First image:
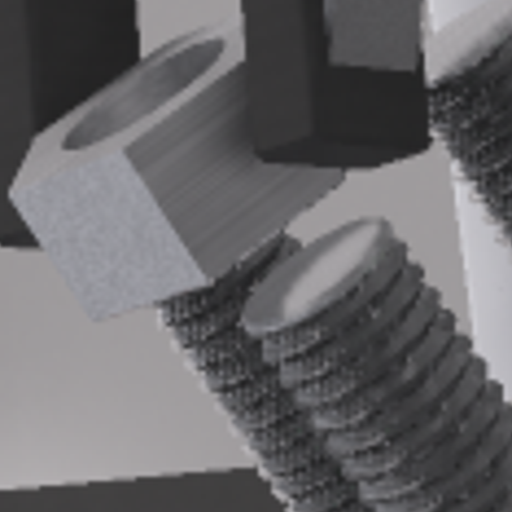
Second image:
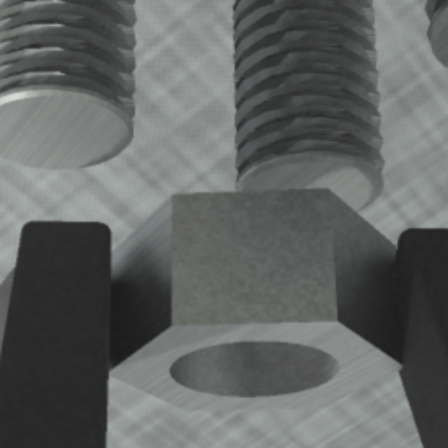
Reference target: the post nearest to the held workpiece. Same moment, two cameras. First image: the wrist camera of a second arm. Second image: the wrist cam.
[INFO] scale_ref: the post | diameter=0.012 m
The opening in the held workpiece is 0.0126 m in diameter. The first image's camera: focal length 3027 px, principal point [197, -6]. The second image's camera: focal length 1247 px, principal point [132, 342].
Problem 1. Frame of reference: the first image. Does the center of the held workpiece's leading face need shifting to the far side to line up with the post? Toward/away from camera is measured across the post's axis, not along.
no
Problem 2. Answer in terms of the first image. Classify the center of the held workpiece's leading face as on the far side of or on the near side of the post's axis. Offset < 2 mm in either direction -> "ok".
far side
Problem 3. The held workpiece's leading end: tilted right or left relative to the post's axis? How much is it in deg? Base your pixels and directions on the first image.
1 deg left
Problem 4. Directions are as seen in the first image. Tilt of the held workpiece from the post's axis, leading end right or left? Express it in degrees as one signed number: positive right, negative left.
-1
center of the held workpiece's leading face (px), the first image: [228, 223]
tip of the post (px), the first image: [313, 269]
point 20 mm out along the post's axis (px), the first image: [140, 15]
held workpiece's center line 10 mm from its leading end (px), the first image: [145, 96]
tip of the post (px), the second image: [309, 193]
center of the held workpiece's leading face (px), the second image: [250, 246]
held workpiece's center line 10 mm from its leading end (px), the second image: [253, 368]
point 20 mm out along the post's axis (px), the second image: [319, 439]
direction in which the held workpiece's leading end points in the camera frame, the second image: [0.01, -0.94, 0.35]
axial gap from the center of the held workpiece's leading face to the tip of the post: 4.7 mm
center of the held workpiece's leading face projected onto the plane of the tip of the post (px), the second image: [249, 192]
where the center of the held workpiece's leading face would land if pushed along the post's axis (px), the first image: [267, 280]
